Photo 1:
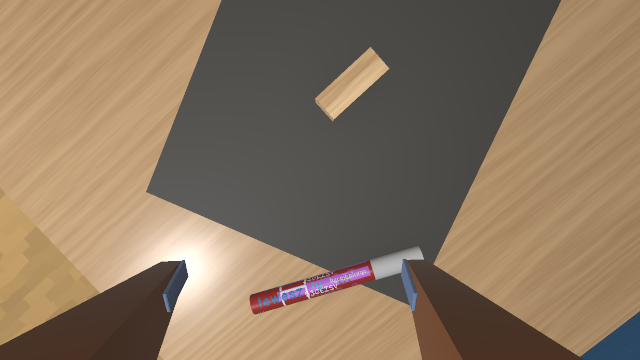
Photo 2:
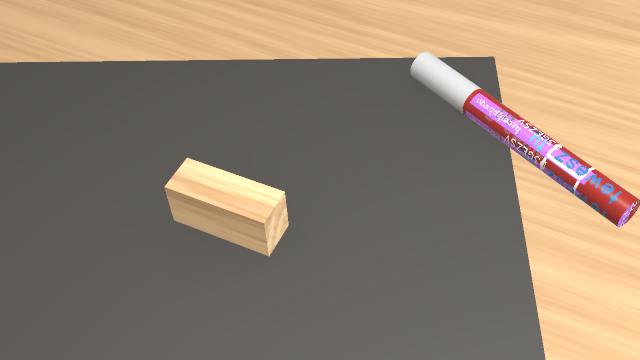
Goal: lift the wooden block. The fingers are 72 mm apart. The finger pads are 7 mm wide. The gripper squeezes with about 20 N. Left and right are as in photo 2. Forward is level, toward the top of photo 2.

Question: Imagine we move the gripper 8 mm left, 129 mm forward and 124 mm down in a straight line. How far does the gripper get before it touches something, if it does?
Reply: All the way
